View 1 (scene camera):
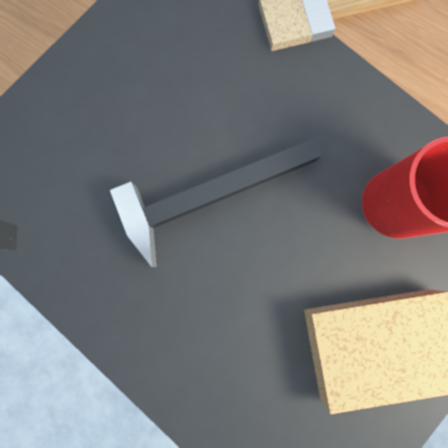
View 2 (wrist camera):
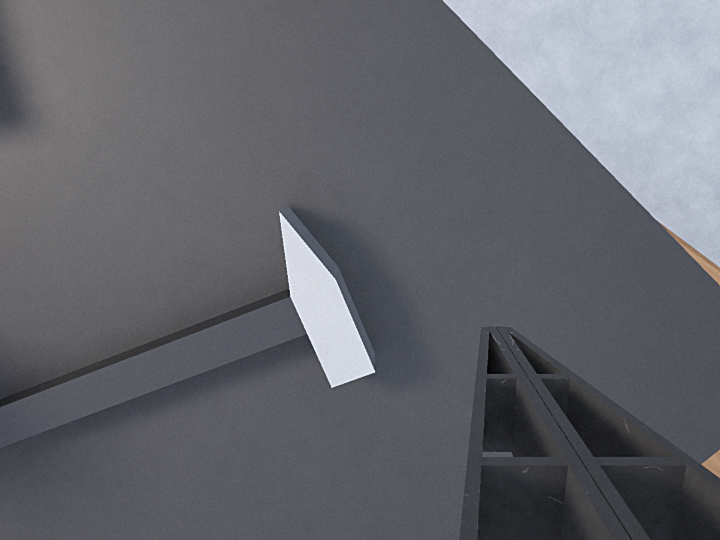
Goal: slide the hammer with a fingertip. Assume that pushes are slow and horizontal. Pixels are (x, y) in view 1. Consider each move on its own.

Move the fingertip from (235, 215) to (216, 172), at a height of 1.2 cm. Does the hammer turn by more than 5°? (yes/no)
yes

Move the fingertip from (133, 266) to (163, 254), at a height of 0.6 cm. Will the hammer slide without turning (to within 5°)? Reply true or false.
false

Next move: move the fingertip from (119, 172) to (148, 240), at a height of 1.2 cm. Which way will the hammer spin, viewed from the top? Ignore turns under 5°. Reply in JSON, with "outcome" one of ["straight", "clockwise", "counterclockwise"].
{"outcome": "counterclockwise"}

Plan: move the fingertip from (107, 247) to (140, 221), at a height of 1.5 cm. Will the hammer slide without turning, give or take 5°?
Yes

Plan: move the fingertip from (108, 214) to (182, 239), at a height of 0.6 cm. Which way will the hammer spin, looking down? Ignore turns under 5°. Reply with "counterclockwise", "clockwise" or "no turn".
counterclockwise

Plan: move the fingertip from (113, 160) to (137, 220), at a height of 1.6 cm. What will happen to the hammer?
It slides, and turns counterclockwise by about 20° (seen from above).
